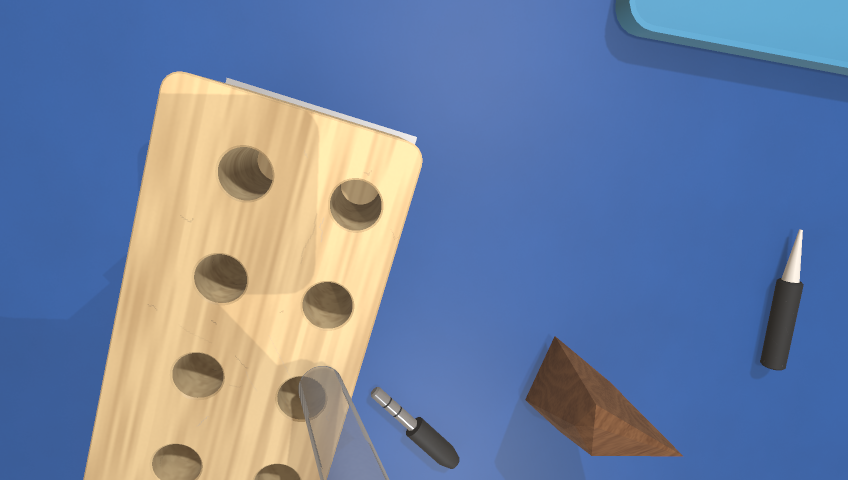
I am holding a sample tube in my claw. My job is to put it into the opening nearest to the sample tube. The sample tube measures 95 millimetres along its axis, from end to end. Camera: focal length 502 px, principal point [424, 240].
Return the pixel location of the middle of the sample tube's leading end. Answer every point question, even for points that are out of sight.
[320, 385]
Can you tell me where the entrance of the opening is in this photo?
[301, 399]
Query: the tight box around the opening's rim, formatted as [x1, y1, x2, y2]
[277, 377, 325, 420]
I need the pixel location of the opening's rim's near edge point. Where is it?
[306, 377]
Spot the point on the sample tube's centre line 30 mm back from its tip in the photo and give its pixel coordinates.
[341, 444]
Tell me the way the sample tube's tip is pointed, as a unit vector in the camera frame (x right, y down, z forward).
[-0.34, -0.14, 0.93]
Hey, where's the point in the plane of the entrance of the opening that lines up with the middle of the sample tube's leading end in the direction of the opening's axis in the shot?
[320, 382]
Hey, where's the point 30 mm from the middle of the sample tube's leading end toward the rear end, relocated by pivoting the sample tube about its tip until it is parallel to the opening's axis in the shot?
[304, 460]
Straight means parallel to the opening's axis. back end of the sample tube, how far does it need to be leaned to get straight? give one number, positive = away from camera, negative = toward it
+8.1°
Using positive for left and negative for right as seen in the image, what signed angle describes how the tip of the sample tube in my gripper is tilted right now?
12.6°
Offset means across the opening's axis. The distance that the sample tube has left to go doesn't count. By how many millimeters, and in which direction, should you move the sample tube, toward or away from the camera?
6 mm away from the camera
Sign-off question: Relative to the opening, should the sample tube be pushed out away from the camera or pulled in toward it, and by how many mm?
Out away from the camera, 6 mm
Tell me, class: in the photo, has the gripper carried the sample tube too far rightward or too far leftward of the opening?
It has carried it too far rightward.
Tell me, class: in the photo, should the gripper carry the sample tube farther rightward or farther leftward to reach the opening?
It should carry it farther leftward.
